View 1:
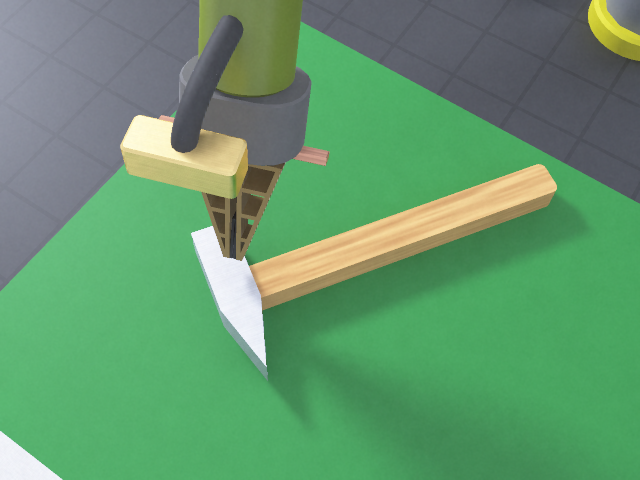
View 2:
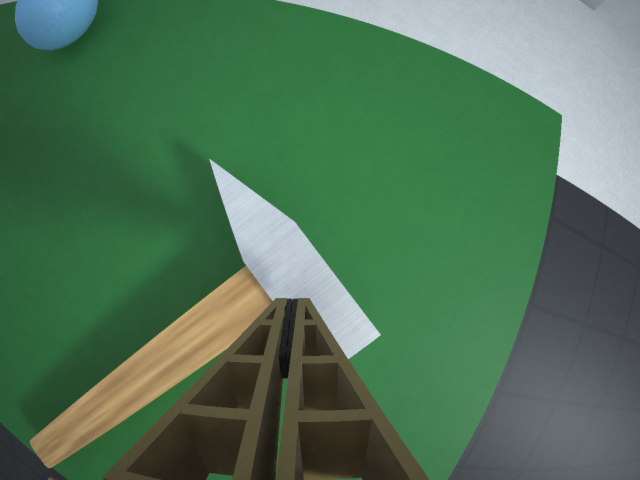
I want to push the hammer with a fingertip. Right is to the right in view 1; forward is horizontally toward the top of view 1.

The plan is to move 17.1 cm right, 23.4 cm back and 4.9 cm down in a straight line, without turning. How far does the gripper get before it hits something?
About 24.6 cm
